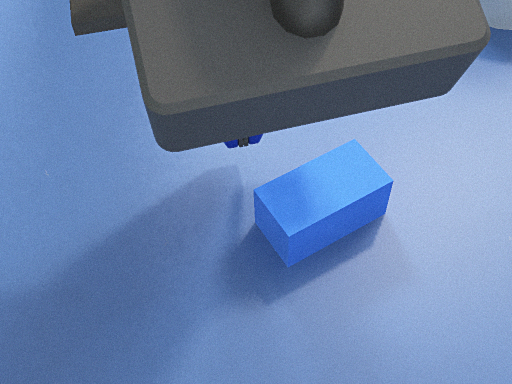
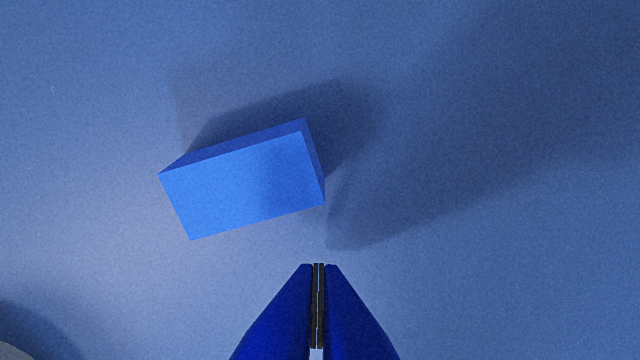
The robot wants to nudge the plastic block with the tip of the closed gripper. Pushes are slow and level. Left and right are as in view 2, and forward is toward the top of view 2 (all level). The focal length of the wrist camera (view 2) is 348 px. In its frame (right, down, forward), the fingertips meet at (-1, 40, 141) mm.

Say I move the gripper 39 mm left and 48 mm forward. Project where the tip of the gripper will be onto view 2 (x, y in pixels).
(208, 167)

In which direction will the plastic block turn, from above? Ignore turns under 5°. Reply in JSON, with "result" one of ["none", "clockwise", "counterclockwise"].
{"result": "clockwise"}
